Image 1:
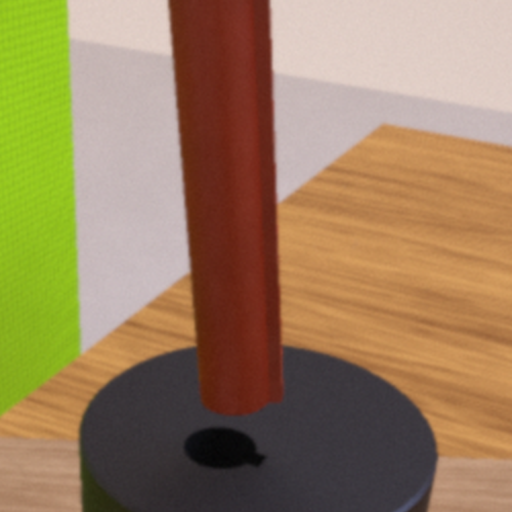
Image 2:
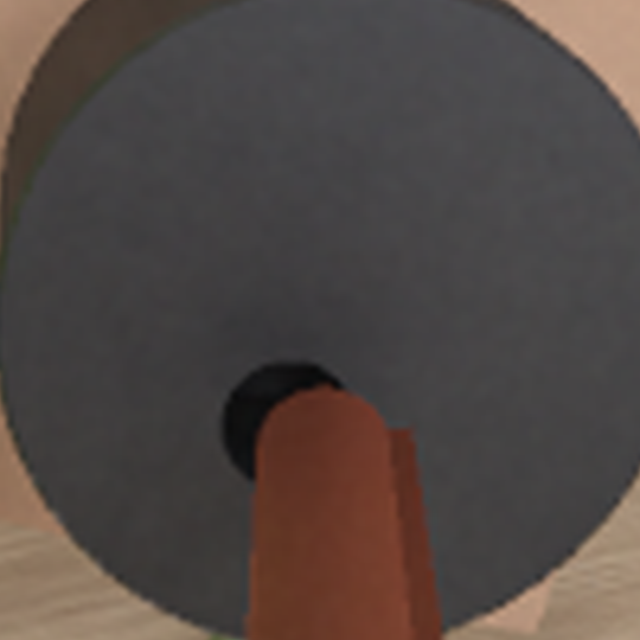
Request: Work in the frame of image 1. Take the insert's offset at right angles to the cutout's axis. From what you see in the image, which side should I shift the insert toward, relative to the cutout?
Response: The left

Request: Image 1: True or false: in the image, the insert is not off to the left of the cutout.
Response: True

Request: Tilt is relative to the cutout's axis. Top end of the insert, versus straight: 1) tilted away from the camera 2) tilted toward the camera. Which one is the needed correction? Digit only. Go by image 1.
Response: 2

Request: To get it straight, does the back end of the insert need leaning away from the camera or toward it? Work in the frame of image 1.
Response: Toward the camera

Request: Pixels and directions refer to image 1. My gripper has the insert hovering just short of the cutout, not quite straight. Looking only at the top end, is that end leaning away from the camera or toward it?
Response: Away from the camera.

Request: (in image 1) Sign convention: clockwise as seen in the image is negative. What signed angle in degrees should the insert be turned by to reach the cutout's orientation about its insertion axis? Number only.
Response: -22.0

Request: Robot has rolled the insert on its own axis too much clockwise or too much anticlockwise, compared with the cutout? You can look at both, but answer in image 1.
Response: anticlockwise

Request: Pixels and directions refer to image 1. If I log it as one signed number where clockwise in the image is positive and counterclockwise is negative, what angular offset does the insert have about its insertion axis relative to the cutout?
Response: -22.0°

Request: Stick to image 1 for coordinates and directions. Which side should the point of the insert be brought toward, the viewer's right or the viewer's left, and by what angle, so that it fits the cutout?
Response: The viewer's left, 6.0°
